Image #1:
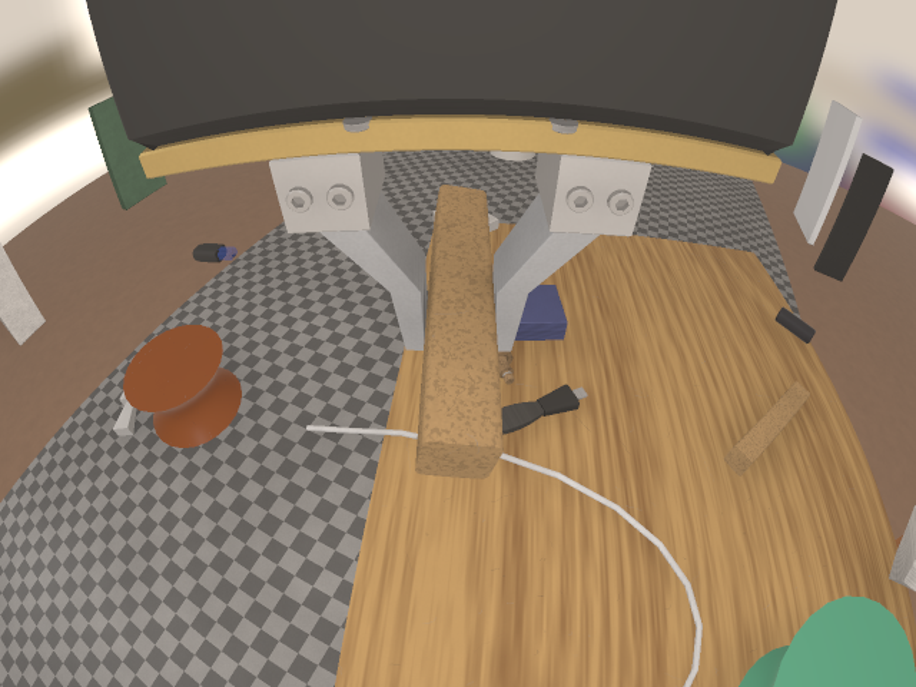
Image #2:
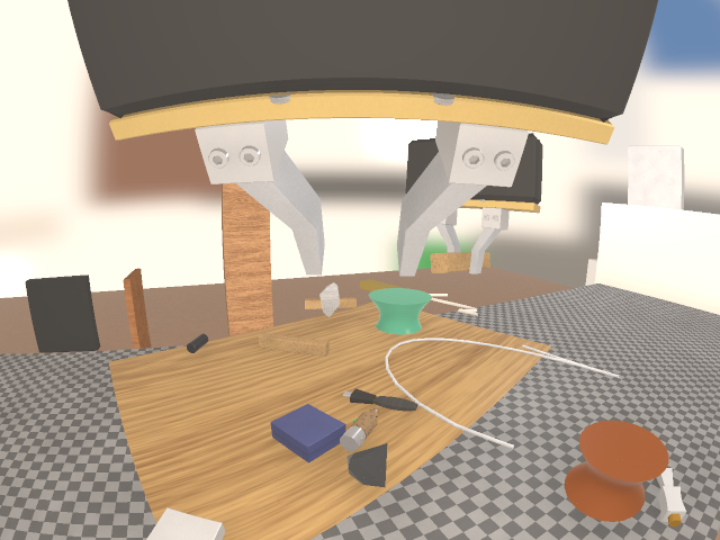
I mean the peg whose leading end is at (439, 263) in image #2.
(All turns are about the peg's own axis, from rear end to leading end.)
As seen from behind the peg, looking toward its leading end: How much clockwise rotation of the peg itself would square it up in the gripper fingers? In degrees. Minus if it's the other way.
-10
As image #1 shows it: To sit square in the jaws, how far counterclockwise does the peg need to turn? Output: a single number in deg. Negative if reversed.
10
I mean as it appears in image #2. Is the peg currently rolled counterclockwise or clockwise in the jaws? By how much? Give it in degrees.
counterclockwise, 10°
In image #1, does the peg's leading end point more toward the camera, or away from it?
away
